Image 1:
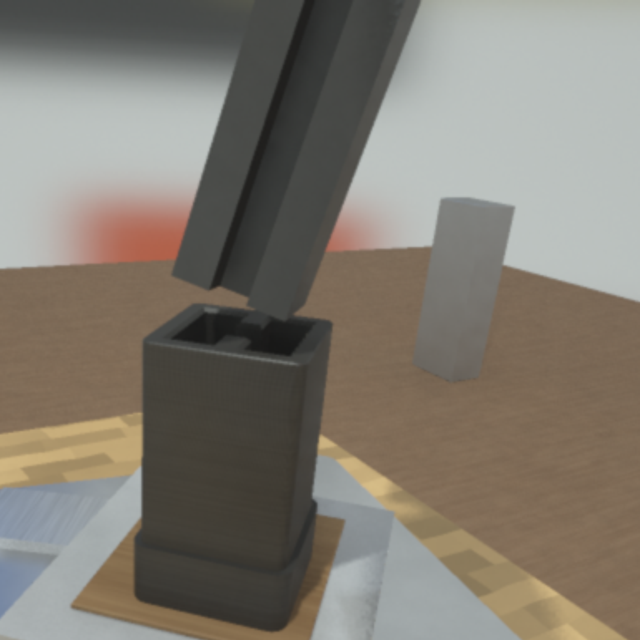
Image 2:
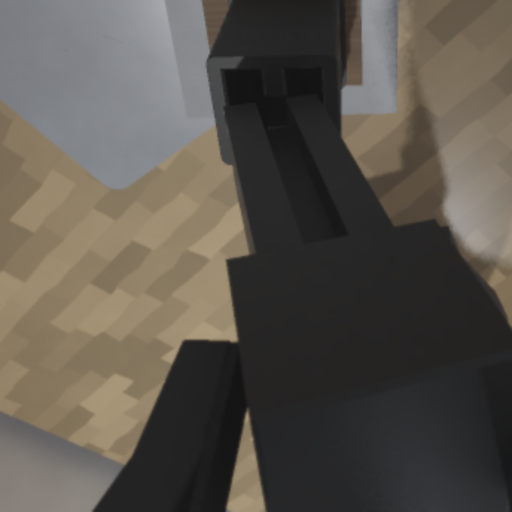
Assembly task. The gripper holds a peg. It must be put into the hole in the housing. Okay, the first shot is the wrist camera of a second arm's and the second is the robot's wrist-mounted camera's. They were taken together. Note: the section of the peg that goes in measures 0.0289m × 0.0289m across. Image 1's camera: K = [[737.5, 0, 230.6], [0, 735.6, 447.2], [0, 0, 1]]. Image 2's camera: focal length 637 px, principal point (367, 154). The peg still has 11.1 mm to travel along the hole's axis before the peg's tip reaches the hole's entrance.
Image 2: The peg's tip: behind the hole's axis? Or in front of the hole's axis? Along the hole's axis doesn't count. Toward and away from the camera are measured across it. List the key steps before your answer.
Image 2: tip at (275, 141), hole at (276, 112)
Image 1: tip at (242, 291), hole at (243, 329)
Let g be the gap along the axis, d the offset away from image 2's camera, and s the offset to the right in image 2
s ≈ 1.1 mm
In image 2 it looks 9.2 mm out along the axis: 0.5 g + 0.87 d = 9.2
In image 1 it looks 9.4 mm out along the axis: 0.96 g - 0.25 d - 0.13 s = 9.4
Solving: g = 11.0 mm, d = 4.2 mm
Final answer: Behind
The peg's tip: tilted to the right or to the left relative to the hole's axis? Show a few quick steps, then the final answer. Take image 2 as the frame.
Tip at (275, 141)
50 mm back along its center line: (305, 224)
If it were straight, that would be at (257, 246)
The difference has a component of 42.9 px to the right
At about 3.97 px/mm, that's 42.9 / 3.97 = 10.8 mm
Its tail end leans asin(10.8 / 50) = 12° that way, so its tip points to the left
Final answer: Left
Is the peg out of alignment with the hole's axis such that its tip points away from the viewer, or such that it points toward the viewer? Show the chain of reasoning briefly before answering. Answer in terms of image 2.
Tip at (275, 141)
50 mm back along its center line: (305, 224)
If it were straight, that would be at (257, 246)
The difference has a component of 24.3 px toward the viewer
At about 3.03 px/mm, that's 24.3 / 3.03 = 8.0 mm
Its tail end leans asin(8.0 / 50) = 9° that way, so its tip points away from the viewer
Final answer: Away
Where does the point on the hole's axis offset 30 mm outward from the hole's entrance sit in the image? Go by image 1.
(251, 210)
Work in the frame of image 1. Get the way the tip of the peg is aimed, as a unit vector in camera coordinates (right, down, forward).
[-0.32, 0.87, 0.38]
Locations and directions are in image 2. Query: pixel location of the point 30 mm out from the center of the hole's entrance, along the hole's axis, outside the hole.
(267, 163)
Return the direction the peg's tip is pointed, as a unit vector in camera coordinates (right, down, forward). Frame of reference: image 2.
[-0.28, -0.43, 0.86]
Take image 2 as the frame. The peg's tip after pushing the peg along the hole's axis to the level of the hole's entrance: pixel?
(278, 124)
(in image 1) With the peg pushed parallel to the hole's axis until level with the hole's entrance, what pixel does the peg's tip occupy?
(239, 334)
